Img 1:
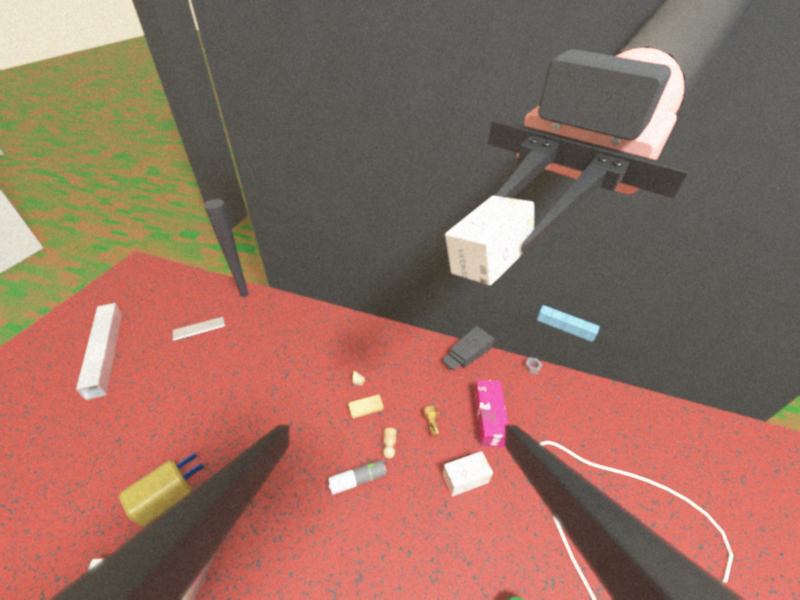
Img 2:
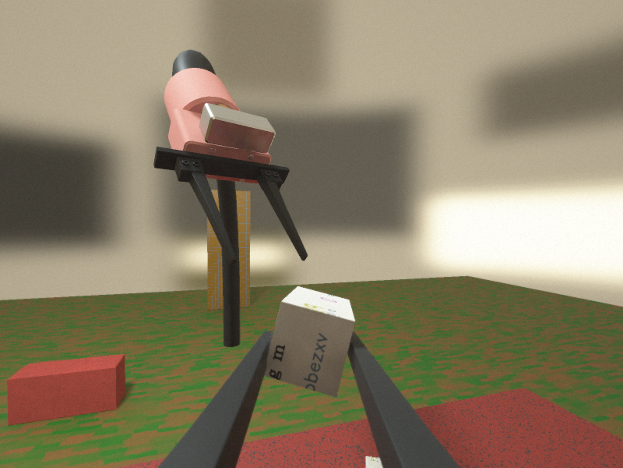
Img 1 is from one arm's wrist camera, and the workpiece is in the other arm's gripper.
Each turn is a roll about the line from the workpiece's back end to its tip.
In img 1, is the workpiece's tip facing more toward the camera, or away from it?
toward

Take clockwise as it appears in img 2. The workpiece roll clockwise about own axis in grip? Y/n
yes

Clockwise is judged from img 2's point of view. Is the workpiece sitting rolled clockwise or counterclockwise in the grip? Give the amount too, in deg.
clockwise, 14°
